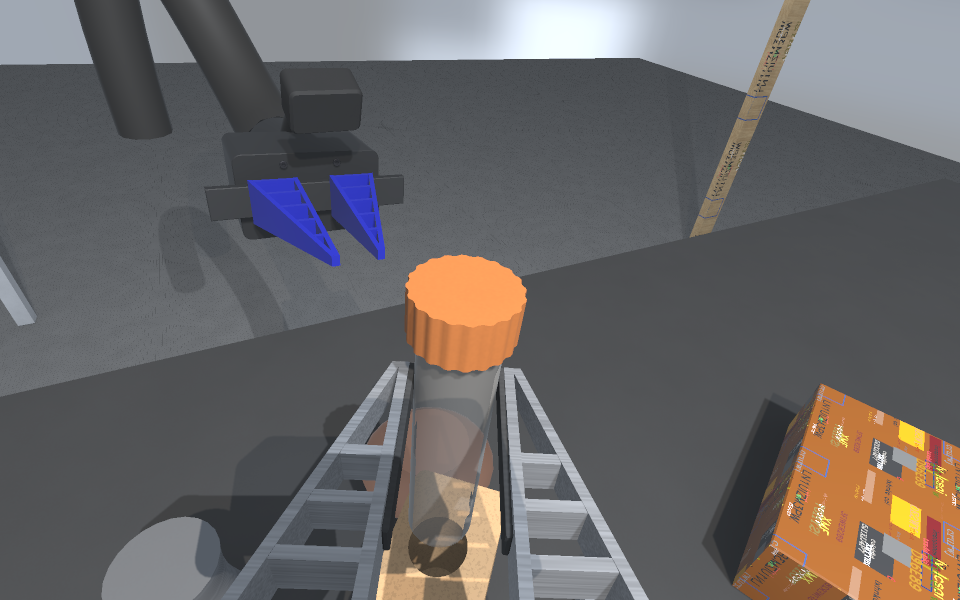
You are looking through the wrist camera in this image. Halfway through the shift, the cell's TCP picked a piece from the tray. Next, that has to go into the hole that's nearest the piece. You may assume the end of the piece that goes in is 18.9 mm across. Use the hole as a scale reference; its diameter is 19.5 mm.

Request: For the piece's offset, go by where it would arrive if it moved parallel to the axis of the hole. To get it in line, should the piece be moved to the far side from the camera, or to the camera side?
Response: To the far side from the camera, 1.1 mm.
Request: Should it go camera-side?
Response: No.
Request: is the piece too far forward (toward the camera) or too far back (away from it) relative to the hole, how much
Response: too far forward, 1.1 mm
